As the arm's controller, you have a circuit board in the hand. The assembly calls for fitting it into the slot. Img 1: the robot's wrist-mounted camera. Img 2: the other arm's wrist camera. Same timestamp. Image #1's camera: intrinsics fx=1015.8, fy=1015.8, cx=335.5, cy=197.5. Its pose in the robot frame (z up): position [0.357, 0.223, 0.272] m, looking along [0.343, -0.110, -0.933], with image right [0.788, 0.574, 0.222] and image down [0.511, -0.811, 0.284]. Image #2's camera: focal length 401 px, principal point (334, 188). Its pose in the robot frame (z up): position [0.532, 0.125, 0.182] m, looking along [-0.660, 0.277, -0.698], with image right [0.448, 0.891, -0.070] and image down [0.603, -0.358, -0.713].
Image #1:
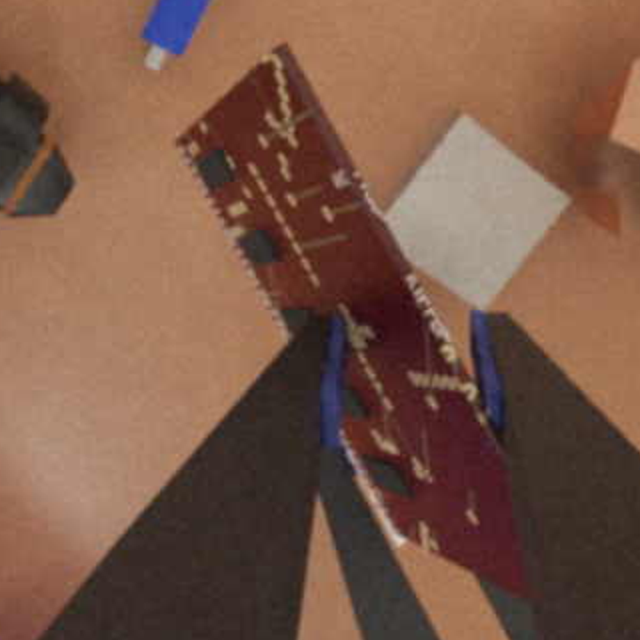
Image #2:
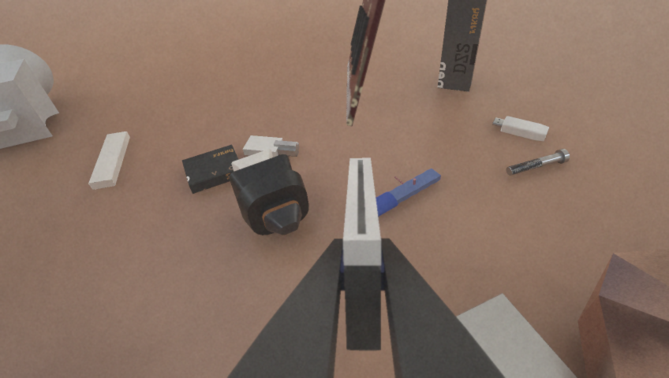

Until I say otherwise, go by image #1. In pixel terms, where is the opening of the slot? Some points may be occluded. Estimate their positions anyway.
(316, 345)
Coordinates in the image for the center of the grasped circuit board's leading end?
(289, 337)
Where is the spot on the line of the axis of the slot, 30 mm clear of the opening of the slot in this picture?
(317, 348)
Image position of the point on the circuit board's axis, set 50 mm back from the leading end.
(399, 343)
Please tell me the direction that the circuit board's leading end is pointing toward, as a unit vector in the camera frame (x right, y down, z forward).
[-0.33, 0.12, 0.94]
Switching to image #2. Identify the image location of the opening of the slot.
(360, 187)
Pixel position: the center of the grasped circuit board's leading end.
(349, 88)
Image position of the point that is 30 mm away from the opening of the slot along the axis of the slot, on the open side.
(359, 100)
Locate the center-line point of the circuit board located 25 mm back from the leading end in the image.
(368, 9)
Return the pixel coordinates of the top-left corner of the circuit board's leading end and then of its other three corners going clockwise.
(347, 67), (350, 68), (352, 124), (346, 123)
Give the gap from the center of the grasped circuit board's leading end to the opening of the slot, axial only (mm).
33.5 mm
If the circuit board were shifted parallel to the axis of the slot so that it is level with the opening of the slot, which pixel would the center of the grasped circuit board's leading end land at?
(351, 183)
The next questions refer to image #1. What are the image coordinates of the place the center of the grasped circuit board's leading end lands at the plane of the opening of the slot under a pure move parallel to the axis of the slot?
(292, 336)
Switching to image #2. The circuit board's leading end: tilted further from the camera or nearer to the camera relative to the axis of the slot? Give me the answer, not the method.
Further
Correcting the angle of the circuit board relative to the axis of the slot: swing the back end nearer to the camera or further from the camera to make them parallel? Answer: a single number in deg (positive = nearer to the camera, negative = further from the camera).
-9
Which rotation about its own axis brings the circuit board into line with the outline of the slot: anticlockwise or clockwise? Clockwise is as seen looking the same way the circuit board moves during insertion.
Clockwise
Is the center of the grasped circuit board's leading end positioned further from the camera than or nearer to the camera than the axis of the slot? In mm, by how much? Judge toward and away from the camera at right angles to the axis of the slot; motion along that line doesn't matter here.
Further, 4.0 mm
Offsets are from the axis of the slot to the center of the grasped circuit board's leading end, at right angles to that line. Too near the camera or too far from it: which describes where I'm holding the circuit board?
Too far from it.
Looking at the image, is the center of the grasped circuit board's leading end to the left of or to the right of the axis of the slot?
Left
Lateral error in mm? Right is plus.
-3.4 mm
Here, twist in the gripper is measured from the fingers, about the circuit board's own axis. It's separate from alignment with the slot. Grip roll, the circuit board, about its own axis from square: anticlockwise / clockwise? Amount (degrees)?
Anticlockwise, 30 deg
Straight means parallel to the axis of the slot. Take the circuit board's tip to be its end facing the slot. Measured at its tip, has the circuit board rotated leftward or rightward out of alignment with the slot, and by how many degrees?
Leftward, 15°
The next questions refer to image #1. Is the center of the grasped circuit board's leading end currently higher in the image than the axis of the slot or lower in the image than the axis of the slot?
Higher
